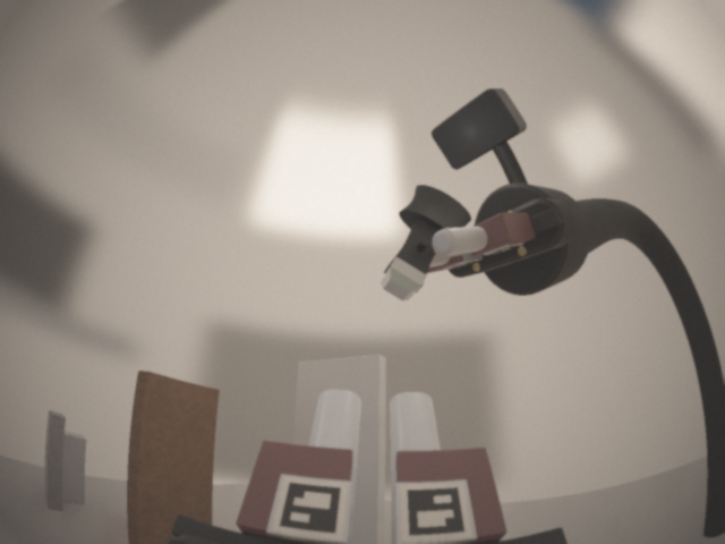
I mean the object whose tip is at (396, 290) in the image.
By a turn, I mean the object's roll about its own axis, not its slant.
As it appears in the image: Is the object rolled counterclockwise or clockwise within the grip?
Counterclockwise
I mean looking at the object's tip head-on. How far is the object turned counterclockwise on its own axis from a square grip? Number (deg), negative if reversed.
19
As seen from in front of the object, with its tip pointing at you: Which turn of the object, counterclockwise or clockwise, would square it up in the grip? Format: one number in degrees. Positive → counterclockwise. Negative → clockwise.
-19
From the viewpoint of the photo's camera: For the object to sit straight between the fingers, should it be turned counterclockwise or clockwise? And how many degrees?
Clockwise, 19°
